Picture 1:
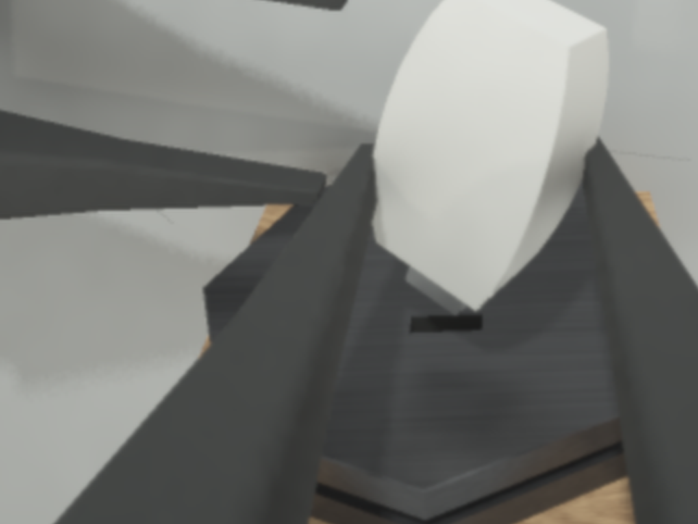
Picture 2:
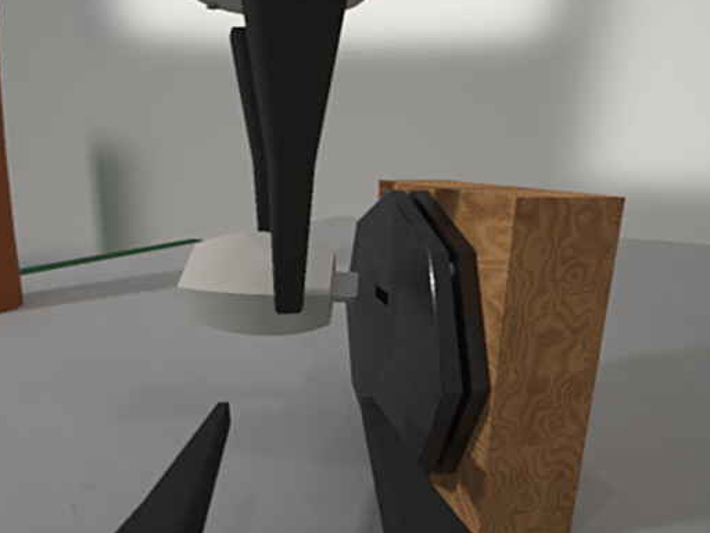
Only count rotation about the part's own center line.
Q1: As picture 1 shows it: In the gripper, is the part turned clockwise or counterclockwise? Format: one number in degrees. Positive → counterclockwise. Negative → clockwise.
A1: -31
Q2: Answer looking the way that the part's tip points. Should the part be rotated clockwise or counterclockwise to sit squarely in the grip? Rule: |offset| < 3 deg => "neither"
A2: counterclockwise
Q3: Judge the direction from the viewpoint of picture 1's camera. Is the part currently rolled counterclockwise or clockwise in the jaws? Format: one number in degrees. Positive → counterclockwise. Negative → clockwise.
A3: -31
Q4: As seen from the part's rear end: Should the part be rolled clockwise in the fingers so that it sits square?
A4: no
